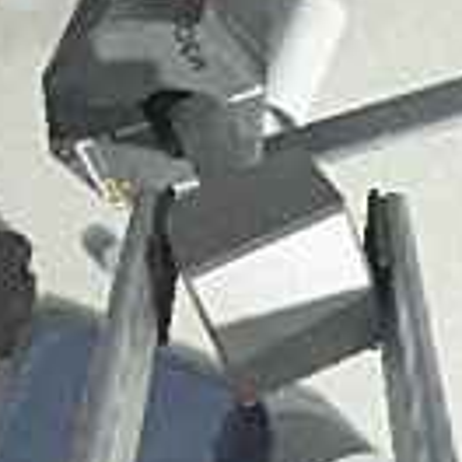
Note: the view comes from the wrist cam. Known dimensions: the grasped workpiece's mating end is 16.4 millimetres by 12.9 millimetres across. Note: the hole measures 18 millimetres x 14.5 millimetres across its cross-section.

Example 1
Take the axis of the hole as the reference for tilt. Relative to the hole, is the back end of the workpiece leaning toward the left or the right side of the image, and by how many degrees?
Toward the right side, 12 degrees

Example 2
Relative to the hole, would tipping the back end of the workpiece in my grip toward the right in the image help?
No

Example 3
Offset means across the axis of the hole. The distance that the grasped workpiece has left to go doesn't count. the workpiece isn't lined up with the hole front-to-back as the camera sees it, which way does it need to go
back, away from the camera

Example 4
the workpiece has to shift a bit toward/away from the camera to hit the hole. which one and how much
away, 1.6 mm

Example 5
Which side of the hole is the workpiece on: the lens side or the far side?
the lens side

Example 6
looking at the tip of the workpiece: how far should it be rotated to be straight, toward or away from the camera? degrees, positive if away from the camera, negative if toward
-17°

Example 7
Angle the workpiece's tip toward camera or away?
toward

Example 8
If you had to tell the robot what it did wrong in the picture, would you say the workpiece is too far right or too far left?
I'd say it's too far right.

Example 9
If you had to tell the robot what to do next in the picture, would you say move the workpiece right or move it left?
I'd say move it left.
